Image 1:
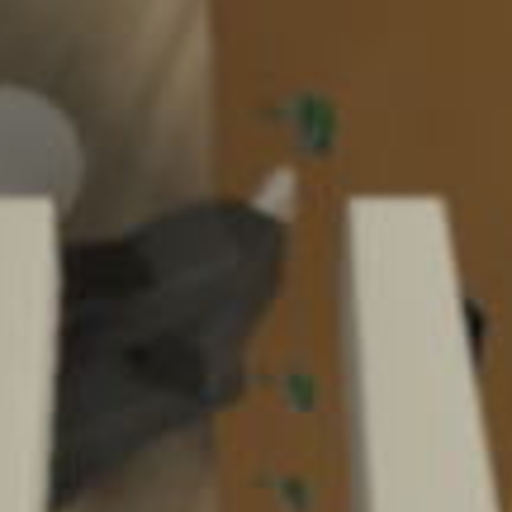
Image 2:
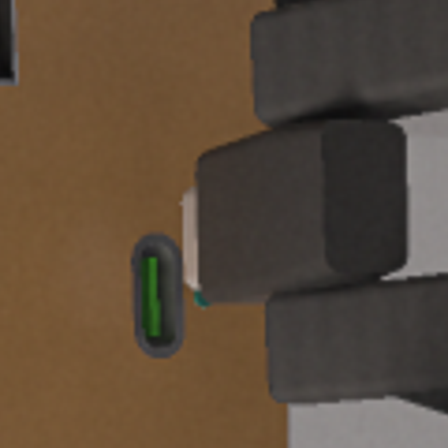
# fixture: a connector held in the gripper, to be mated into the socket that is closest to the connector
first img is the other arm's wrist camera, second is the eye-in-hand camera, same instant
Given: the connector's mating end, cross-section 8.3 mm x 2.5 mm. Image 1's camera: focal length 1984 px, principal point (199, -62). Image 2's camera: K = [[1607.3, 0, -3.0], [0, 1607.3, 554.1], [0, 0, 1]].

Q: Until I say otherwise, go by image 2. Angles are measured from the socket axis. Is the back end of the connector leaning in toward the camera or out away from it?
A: toward
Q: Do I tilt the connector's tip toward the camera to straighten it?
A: Yes.
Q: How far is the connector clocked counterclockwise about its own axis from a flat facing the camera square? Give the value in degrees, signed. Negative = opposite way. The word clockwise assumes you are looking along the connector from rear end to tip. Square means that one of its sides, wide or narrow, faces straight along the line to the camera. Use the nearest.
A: -12.1
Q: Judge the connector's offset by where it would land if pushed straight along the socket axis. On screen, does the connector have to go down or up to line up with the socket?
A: Down
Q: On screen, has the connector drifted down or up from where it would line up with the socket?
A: Up
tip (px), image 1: (284, 190)
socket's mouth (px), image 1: (314, 125)
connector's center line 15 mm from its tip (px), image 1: (218, 295)
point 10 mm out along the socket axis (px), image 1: (270, 193)
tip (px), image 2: (195, 238)
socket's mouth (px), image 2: (158, 296)
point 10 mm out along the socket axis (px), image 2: (217, 282)
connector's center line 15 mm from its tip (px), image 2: (293, 214)
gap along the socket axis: 6.4 mm
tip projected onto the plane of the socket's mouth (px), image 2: (158, 249)
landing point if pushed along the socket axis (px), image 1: (311, 147)
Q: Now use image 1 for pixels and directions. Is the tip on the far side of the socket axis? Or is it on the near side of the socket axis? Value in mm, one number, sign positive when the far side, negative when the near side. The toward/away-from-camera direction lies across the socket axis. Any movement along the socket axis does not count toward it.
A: 3.8
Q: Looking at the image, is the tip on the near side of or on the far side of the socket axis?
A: far side
